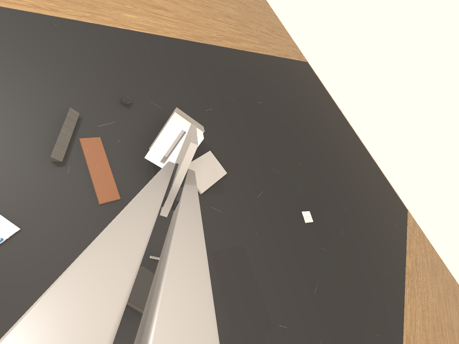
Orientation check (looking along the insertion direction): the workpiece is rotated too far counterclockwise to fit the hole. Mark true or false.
True
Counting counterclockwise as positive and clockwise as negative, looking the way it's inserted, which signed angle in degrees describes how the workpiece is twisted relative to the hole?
12°
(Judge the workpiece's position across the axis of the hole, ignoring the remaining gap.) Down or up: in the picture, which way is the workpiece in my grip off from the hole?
up
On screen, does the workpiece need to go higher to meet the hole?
No
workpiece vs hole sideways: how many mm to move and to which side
18.1 mm, left
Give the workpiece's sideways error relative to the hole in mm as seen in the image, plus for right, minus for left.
+18.1 mm
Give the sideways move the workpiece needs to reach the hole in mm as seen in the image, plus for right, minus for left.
-18.1 mm
